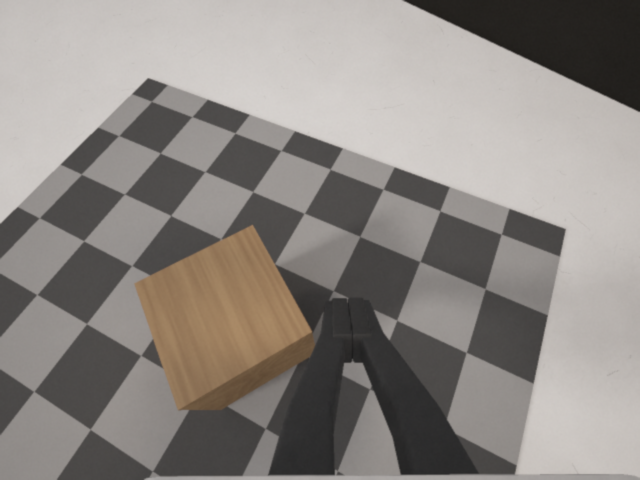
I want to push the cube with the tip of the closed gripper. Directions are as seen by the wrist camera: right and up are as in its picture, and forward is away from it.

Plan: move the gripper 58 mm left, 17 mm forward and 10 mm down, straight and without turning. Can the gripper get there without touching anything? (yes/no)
no

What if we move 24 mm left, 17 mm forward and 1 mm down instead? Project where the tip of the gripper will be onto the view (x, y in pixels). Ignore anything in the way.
(302, 304)

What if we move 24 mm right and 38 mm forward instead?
(381, 297)

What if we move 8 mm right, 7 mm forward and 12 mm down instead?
(360, 328)

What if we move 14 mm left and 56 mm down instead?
(319, 420)
